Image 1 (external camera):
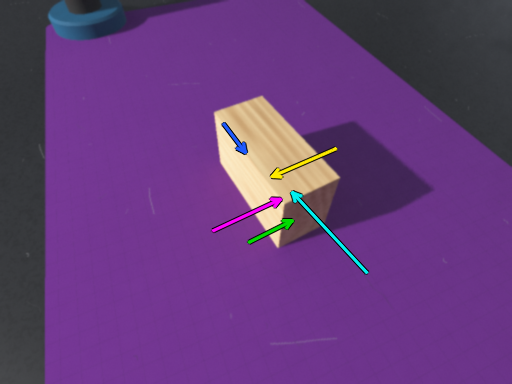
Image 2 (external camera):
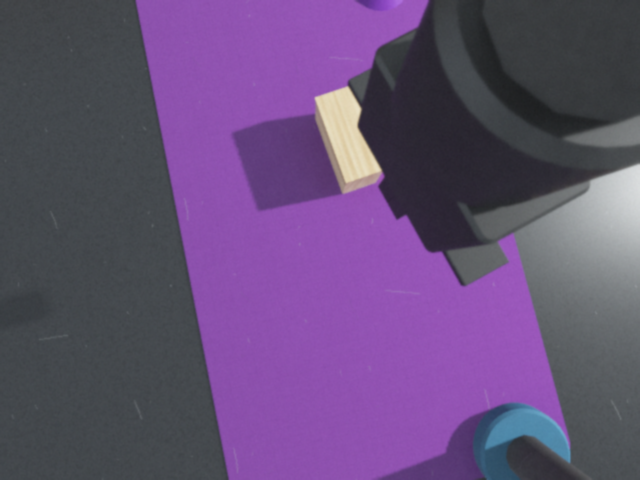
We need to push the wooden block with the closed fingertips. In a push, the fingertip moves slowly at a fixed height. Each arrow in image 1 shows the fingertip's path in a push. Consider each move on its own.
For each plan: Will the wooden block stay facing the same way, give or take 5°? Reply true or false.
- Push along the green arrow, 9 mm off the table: false
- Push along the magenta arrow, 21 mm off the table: false
